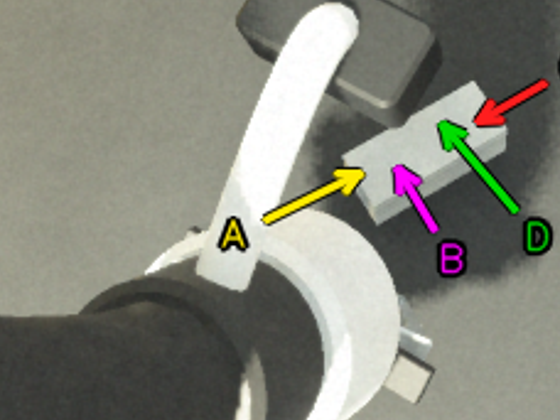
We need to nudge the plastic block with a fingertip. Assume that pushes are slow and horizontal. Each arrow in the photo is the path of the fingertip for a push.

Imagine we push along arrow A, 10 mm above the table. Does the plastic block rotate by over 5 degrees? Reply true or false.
false
